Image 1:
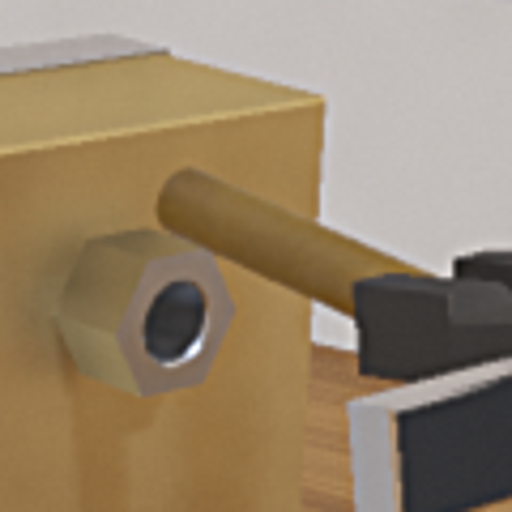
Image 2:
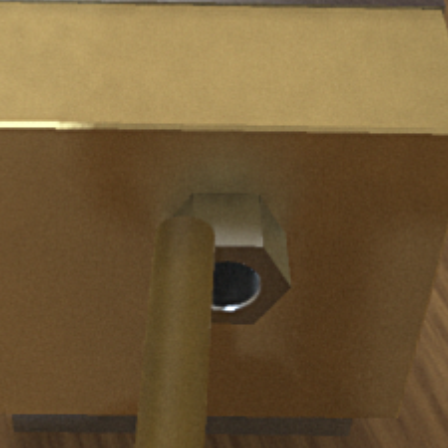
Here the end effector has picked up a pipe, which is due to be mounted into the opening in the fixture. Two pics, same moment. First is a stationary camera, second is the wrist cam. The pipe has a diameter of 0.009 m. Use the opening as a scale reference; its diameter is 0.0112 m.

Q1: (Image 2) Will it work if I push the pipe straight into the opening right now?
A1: Not yet. Tilt the pipe's tail end 4° right and 4° closer to the camera, pivoting on its tip. Shift the pipe 6.0 mm right and 20.1 mm farther from the camera. Then guide it straight in.
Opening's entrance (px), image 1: x=176, y=322
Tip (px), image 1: x=183, y=200
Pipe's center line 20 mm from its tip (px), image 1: x=285, y=247
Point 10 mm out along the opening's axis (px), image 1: x=228, y=341
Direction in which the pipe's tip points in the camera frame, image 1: [-0.54, -0.30, 0.78]
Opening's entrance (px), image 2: x=225, y=286
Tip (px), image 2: x=185, y=236
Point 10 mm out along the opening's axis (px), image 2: x=227, y=332
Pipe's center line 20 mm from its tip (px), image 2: x=177, y=344
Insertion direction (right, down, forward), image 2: [0.00, -0.70, 0.71]
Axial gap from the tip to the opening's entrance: 8.0 mm
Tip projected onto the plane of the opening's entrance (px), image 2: x=184, y=199
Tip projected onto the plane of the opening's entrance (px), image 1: x=141, y=187
